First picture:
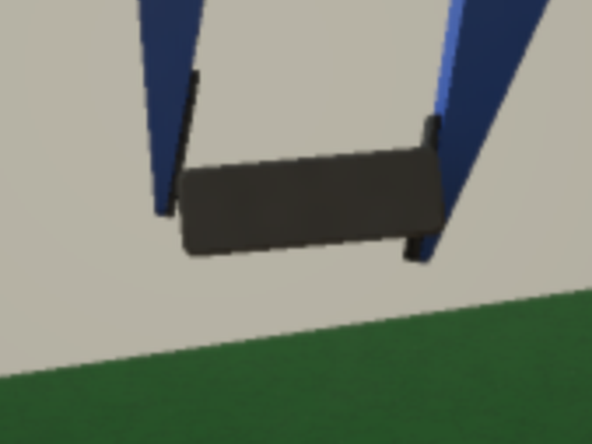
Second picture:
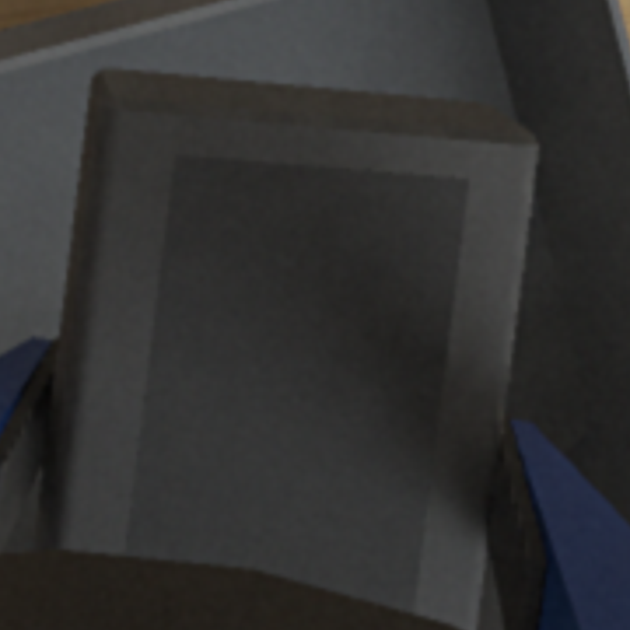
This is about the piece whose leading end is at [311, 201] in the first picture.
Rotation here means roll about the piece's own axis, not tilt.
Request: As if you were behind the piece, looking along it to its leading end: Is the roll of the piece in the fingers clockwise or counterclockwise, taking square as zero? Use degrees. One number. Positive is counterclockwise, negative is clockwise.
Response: -15
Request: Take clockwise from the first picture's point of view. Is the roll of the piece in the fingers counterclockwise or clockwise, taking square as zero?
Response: Counterclockwise
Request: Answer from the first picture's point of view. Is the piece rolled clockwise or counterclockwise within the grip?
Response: Counterclockwise
